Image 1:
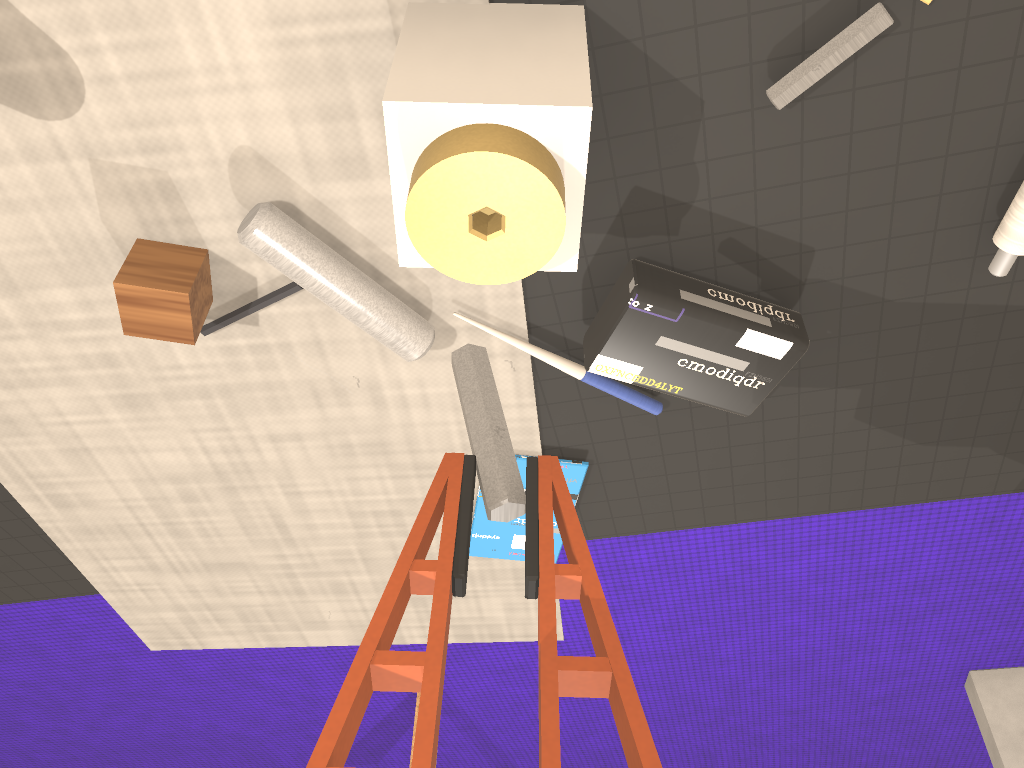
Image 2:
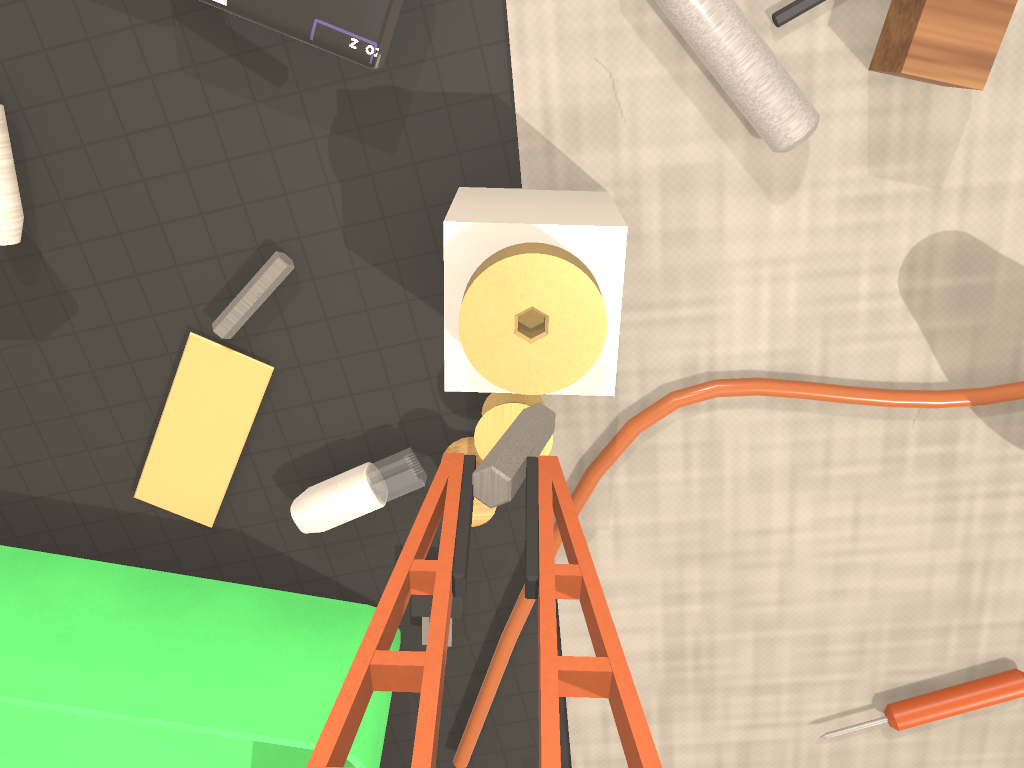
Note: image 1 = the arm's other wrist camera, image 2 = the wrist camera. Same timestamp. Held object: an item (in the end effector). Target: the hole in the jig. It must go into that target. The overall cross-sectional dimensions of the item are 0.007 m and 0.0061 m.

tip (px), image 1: (468, 354)
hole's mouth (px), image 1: (486, 224)
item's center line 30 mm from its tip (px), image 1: (504, 500)
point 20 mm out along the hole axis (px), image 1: (482, 284)
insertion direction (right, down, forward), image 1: [0.02, -0.72, 0.69]
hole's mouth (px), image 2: (531, 325)
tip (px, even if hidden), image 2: (539, 419)
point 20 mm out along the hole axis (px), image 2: (532, 355)
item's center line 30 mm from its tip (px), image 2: (494, 482)
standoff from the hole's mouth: 44.0 mm
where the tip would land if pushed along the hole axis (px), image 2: (536, 340)
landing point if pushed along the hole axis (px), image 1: (480, 209)
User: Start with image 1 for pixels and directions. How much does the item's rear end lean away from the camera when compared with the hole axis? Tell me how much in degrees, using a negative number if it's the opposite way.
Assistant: 4
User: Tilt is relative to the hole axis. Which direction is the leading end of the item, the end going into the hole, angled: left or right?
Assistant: left
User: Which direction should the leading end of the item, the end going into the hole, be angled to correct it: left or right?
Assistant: right
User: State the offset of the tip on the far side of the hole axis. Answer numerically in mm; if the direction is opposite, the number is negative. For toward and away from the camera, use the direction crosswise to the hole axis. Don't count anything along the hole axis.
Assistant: -3.7
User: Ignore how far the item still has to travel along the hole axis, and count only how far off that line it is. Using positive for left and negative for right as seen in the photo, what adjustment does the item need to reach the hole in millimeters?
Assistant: -1.6 mm
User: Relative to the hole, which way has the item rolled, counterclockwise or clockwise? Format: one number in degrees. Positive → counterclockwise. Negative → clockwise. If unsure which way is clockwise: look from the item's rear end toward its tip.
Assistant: 0
